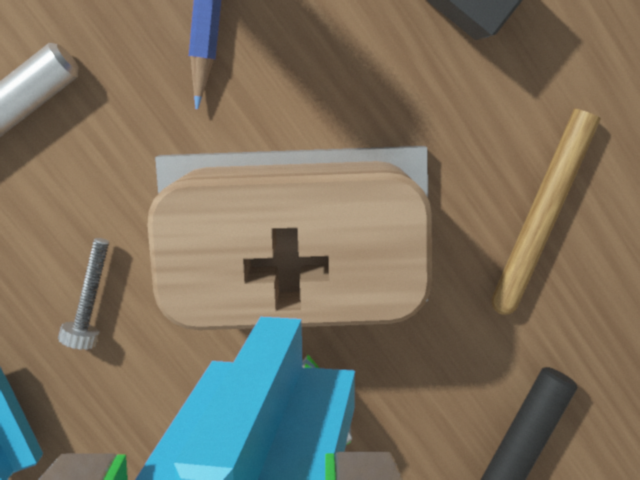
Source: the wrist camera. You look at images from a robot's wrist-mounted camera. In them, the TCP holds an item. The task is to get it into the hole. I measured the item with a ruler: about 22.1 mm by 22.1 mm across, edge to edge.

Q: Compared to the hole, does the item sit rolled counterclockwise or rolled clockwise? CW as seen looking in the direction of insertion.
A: Clockwise
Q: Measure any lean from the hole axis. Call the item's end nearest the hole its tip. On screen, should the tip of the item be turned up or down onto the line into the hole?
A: down
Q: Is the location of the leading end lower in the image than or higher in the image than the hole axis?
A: Higher
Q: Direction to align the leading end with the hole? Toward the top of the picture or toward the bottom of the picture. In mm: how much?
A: Down, 3.3 mm
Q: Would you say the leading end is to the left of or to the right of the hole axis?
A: Right
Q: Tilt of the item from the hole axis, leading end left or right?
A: Right
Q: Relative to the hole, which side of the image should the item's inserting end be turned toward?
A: Left
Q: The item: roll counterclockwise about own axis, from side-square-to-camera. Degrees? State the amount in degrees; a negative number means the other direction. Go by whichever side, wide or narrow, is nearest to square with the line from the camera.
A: 22
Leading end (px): [284, 380]
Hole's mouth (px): [286, 269]
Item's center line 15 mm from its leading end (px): [260, 435]
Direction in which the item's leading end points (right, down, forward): [0.16, -0.32, 0.93]
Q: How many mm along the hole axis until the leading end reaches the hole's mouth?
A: Can't tell exactly when looking along the axis: about 73 to 93 mm. A look from the side would settle it.
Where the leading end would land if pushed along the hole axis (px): [297, 257]
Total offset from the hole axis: 4.5 mm
